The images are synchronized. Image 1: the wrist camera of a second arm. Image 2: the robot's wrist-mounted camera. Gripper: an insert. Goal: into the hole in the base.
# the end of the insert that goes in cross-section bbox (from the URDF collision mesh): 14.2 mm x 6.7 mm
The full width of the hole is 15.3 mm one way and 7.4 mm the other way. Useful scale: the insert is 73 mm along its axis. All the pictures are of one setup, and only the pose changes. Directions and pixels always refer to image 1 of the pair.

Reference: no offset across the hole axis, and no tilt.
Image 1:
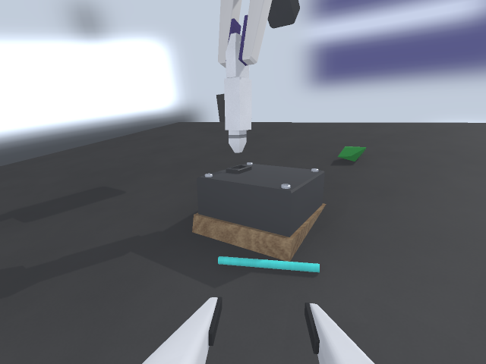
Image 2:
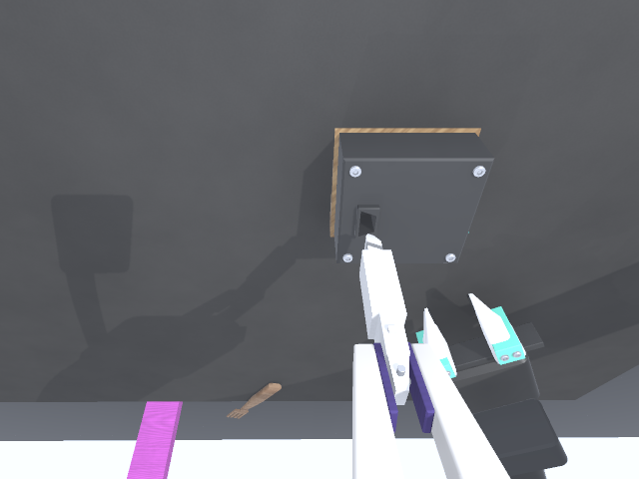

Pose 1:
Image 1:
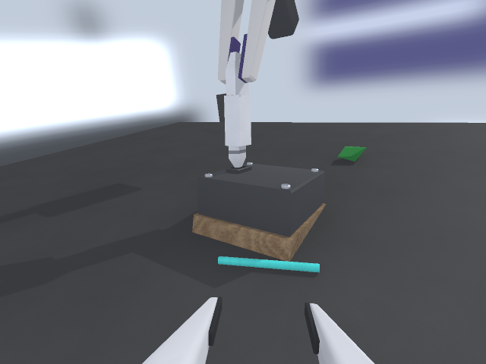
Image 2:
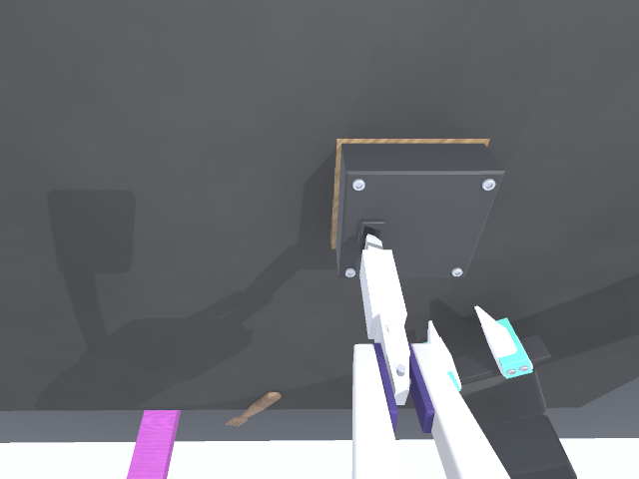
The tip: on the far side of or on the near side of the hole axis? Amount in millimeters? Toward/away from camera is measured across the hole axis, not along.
0 mm
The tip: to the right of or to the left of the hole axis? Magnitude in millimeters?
0 mm
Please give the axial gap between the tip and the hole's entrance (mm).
0

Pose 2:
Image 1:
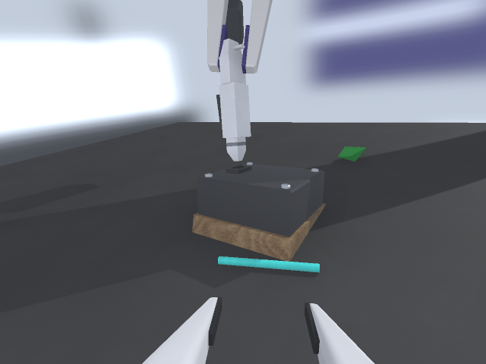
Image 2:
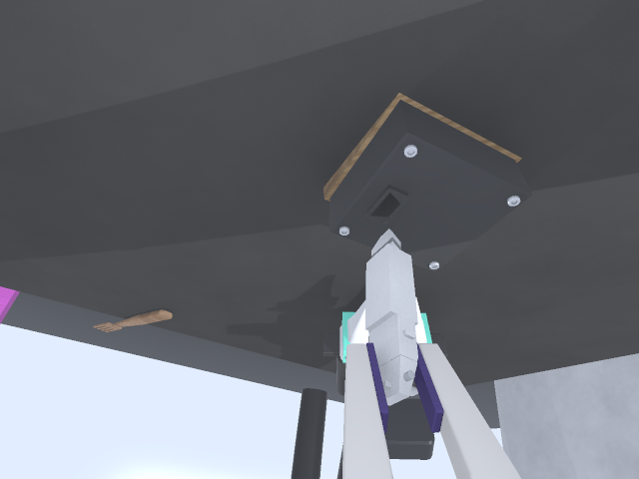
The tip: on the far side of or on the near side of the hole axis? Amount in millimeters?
10 mm to the near side
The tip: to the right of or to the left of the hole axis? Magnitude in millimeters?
0 mm
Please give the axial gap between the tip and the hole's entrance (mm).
6

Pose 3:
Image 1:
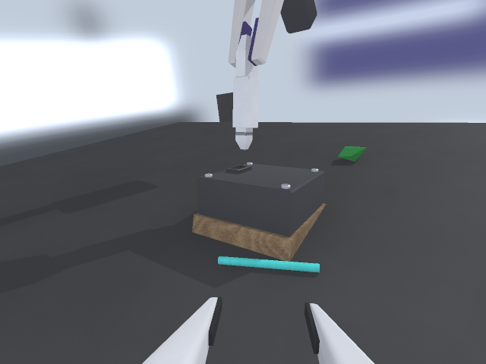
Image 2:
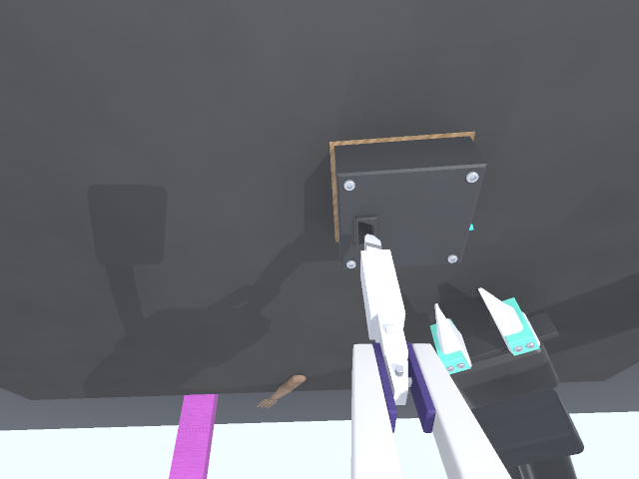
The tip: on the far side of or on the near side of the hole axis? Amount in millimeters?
6 mm to the far side
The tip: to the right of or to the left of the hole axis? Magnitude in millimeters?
4 mm right
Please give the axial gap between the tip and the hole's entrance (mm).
12

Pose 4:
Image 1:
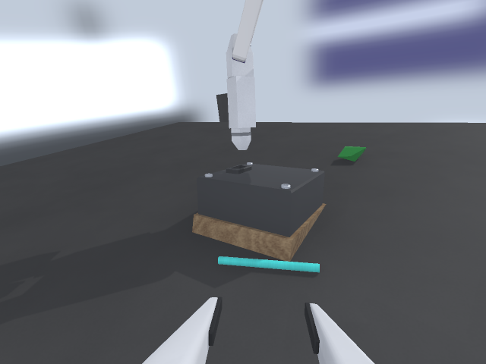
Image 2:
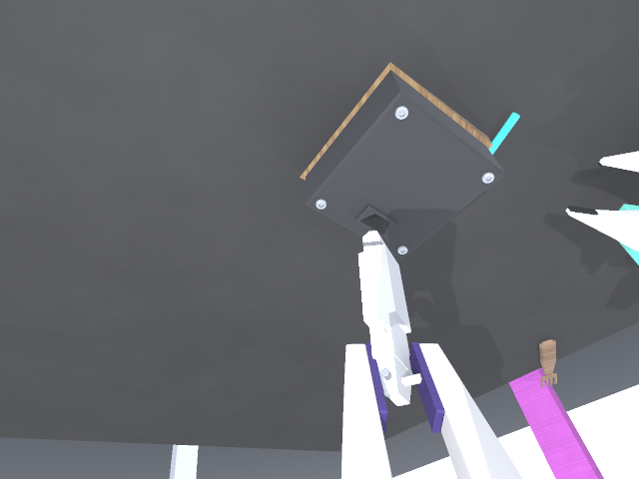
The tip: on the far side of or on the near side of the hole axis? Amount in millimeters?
3 mm to the far side
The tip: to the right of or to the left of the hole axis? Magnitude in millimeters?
3 mm right
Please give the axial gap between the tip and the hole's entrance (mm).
12

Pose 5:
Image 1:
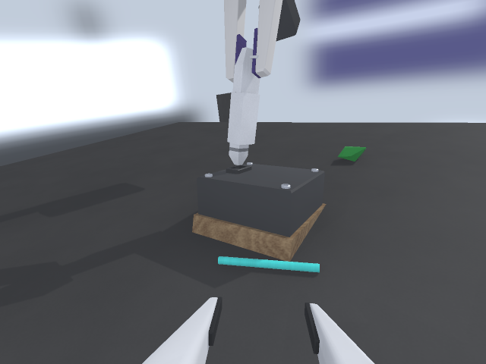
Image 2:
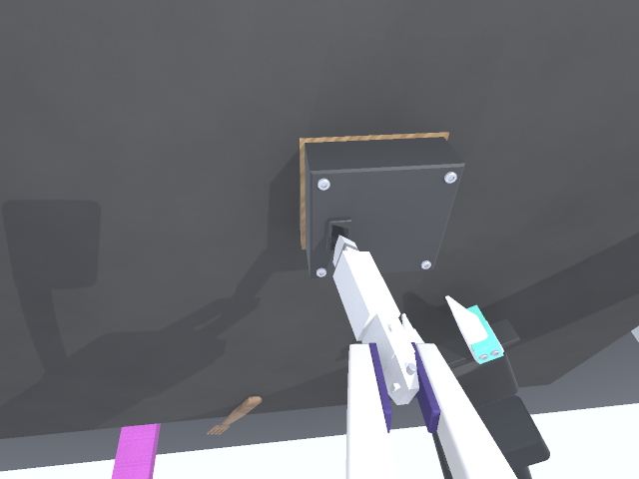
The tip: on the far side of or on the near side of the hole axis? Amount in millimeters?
0 mm
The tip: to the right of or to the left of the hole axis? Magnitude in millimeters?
0 mm
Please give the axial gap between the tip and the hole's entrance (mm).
2
